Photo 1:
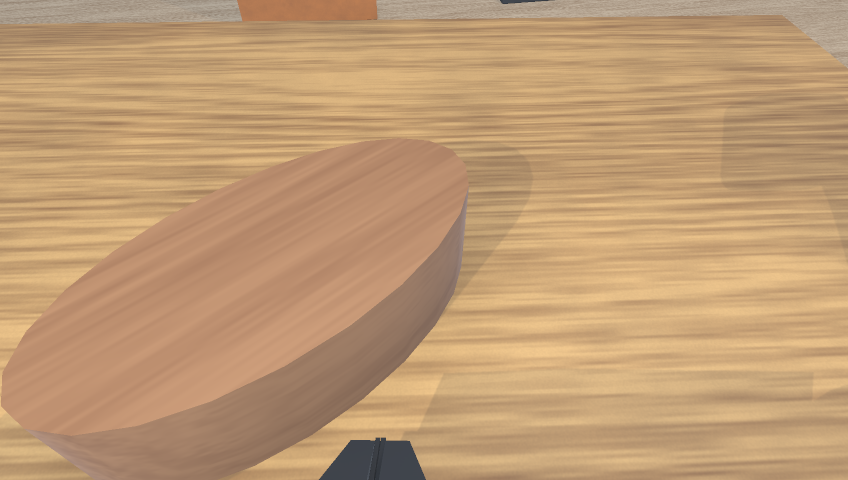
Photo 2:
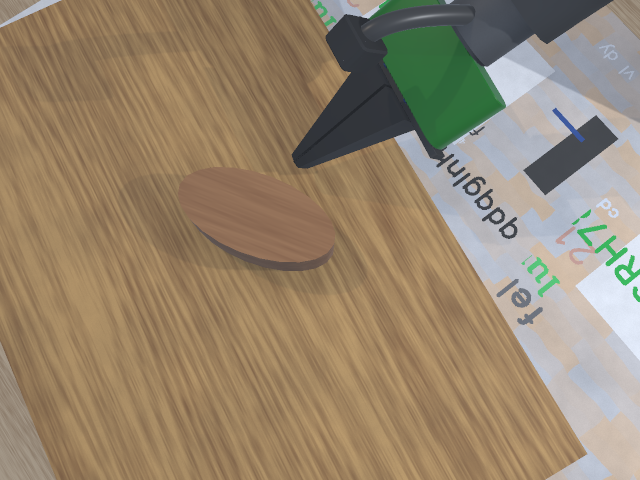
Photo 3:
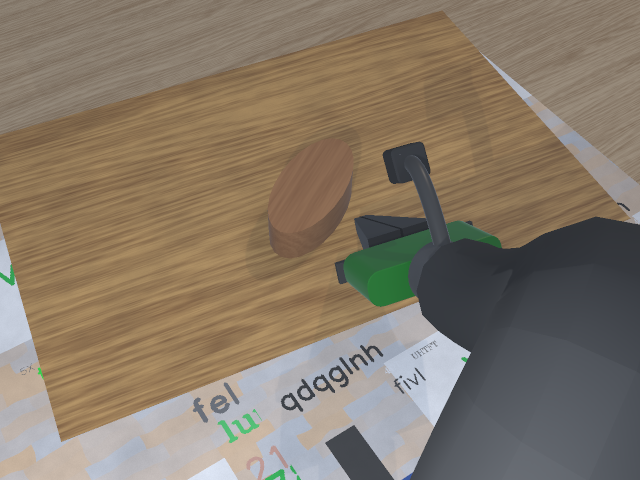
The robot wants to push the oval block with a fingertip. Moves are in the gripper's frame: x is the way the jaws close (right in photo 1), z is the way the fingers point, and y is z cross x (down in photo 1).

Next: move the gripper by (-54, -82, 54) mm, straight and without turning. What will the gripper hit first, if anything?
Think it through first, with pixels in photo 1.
Path of the gripper's tip: (381, 463) to (223, 121)
Height above the table: 24 mm to 59 mm
After 22 mm, a finger hits the oval block at (313, 356).
Answer: The oval block
